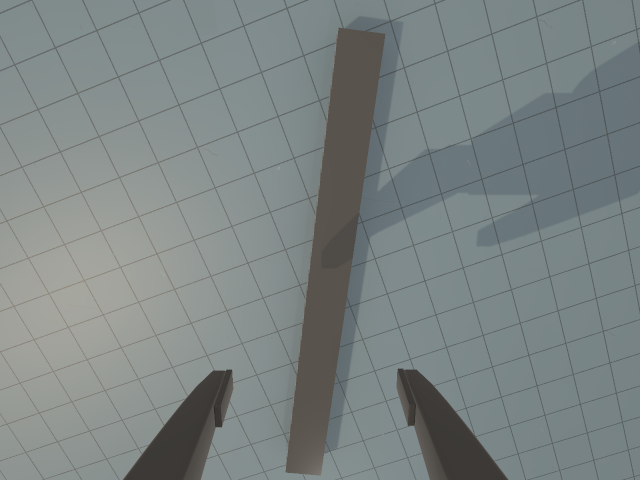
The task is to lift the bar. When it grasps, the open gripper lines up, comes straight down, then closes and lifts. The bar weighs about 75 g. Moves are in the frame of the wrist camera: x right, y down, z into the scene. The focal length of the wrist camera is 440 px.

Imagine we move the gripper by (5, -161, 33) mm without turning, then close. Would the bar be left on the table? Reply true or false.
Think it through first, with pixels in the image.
Open fingertips: (257, 5) and (394, 5)
Their height above the table: 5 mm
Way in: clear.
Between the pads: nothing. They close 7 mm to the side of it.
Answer: true

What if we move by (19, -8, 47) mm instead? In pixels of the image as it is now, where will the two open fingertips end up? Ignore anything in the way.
(291, 331) and (419, 330)

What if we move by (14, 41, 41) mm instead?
(278, 437) and (410, 436)

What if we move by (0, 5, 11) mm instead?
(238, 382) and (391, 381)

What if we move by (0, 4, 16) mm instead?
(240, 377) and (390, 376)
